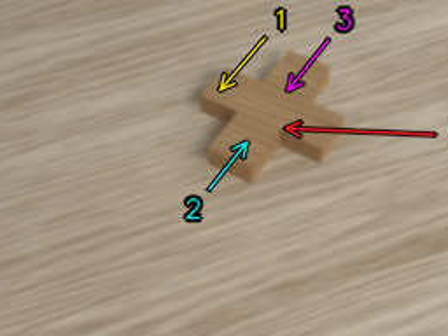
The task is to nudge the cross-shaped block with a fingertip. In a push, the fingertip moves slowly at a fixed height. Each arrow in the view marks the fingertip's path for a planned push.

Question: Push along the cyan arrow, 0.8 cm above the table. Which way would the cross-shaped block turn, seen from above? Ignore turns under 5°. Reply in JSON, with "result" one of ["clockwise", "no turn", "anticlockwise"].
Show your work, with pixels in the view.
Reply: The push goes from (208, 189) to (246, 142).
In the view, it goes mostly up.
The center of mass is at (271, 113).
The push's line passes through the center of mass.
Pushing up, through the center of mass, slides it with almost no turn.
Answer: {"result": "no turn"}
